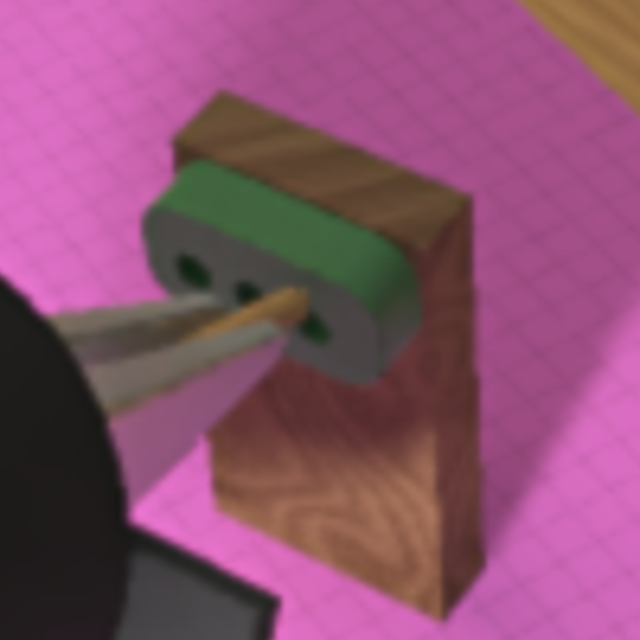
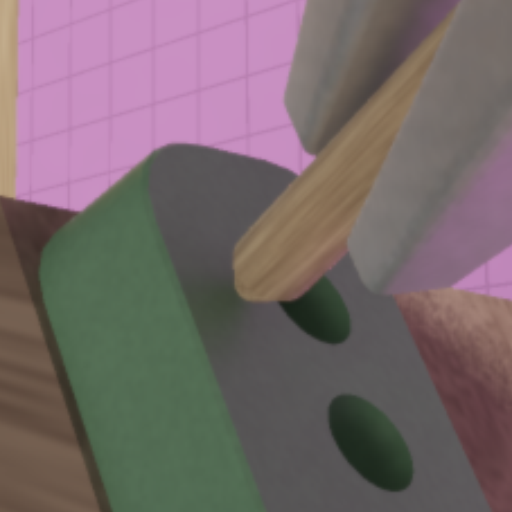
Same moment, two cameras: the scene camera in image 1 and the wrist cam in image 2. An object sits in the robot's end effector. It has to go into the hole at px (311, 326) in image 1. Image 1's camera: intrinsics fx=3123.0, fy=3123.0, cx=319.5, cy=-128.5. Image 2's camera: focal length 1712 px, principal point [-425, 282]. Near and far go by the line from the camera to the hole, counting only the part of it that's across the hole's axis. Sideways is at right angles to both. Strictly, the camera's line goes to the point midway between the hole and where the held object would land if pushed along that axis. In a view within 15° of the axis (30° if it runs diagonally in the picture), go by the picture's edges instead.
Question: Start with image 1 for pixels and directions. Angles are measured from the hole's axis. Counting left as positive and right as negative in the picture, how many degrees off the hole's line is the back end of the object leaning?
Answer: 15°
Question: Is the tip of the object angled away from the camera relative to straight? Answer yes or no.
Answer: yes
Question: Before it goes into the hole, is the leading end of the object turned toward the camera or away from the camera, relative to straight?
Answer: away
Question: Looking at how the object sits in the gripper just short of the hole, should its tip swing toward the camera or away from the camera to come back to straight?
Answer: Its tip should swing 16° toward the camera.
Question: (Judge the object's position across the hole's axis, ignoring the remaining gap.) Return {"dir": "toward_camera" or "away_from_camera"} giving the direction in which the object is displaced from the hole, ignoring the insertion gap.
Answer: {"dir": "toward_camera"}
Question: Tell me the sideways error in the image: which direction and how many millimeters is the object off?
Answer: Left, 4 mm
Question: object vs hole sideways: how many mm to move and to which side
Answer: 4 mm, right
